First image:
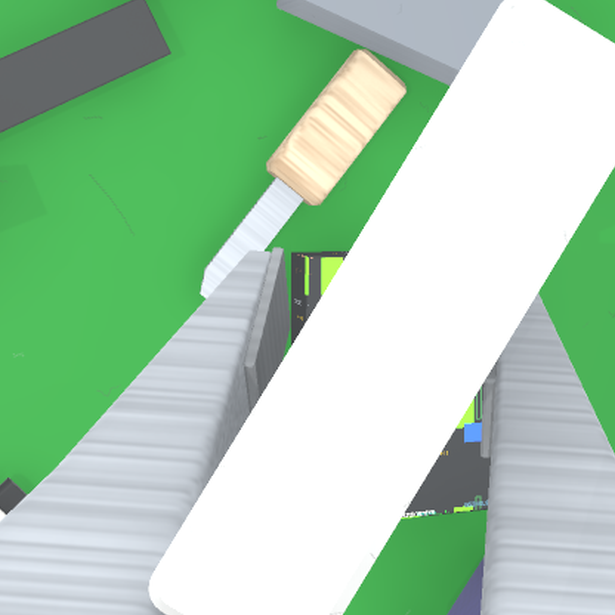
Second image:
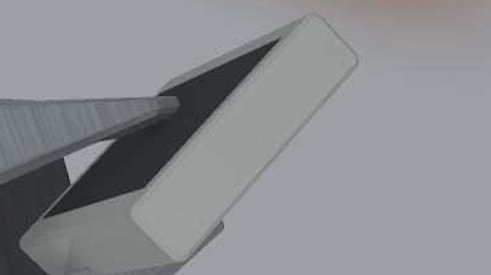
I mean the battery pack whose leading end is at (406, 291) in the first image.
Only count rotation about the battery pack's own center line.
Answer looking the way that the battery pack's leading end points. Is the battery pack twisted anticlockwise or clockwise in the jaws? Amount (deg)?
27.7° clockwise
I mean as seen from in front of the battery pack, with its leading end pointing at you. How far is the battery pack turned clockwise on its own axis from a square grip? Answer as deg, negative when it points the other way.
-27.7
